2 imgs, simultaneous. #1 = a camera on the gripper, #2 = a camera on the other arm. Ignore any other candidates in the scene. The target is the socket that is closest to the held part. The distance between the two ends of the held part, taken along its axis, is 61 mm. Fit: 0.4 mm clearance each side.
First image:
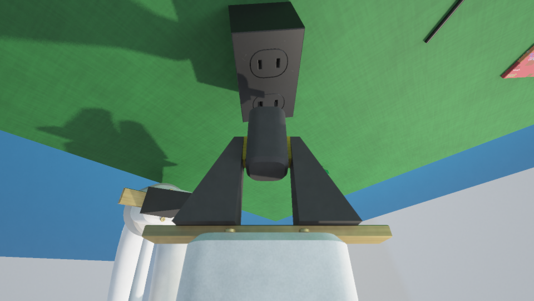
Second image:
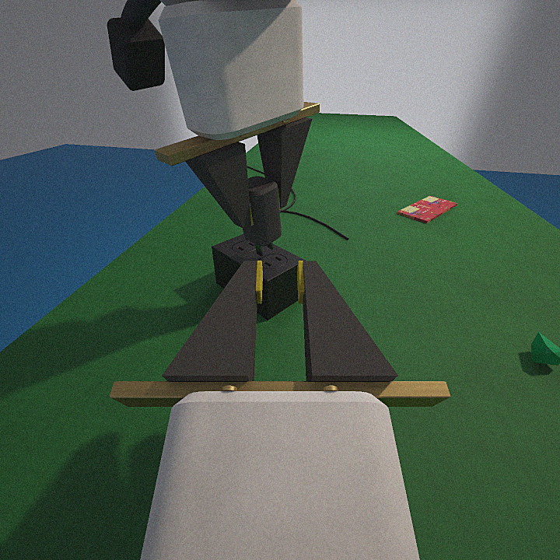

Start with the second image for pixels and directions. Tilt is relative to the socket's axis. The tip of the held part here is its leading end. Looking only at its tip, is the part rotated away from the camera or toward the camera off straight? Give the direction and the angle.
Away from the camera, 6°
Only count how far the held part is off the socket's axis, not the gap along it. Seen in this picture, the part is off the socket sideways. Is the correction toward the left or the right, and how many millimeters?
Toward the right, 6.5 mm
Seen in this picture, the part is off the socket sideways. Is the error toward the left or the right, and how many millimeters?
Toward the left, 6.5 mm
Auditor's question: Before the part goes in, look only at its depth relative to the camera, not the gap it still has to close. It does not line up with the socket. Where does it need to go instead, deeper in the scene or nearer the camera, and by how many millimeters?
Nearer the camera, 3.1 mm
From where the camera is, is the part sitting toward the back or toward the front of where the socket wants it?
back
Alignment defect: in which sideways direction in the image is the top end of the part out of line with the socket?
Left
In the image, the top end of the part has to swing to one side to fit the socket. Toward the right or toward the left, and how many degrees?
Toward the right, 6°
